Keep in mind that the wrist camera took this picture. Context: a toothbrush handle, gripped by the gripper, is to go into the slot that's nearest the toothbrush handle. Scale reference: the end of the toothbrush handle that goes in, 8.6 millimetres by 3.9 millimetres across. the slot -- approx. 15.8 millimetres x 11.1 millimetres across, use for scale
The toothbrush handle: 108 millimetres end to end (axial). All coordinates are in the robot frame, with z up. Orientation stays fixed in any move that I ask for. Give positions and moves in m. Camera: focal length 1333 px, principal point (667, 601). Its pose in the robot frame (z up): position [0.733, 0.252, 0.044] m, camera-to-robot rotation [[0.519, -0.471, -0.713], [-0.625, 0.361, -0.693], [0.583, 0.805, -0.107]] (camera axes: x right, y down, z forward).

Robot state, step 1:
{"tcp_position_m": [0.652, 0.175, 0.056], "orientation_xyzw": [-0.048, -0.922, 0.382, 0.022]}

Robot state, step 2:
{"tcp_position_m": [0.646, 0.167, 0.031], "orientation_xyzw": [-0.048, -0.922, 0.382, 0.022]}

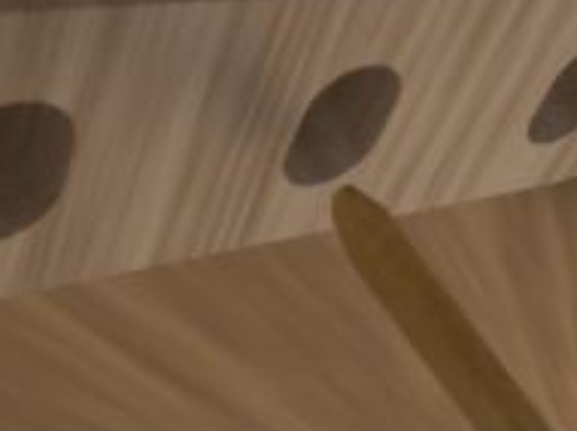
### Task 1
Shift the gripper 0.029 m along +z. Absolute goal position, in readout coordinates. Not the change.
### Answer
[0.646, 0.167, 0.060]

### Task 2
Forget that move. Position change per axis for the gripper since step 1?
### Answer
[-0.006, -0.008, -0.025]
